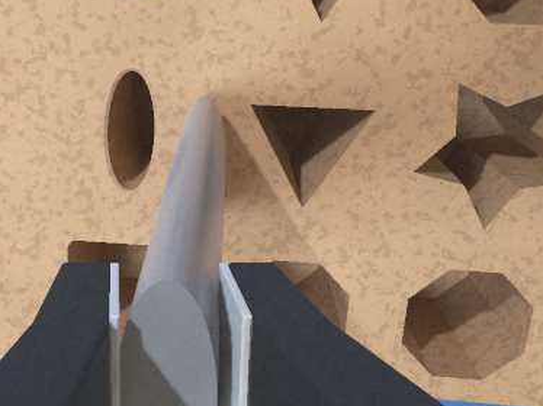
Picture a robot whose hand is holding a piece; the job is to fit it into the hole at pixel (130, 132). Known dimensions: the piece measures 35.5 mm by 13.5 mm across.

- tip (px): [201, 158]
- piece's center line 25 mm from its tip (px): [198, 183]
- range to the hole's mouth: 23.5 cm
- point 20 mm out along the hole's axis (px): [121, 148]
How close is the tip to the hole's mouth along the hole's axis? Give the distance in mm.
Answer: Hard to tell when looking along the axis: about 2 to 27 mm. A side view would settle it.
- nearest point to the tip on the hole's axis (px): [126, 139]
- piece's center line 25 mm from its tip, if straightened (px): [198, 183]
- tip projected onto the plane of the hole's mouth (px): [203, 151]
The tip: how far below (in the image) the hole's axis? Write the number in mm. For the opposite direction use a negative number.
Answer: +5
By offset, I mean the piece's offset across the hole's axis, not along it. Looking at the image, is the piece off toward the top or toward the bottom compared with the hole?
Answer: It's off toward the bottom of the image.
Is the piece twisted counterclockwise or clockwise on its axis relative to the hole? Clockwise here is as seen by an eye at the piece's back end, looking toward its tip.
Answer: counterclockwise
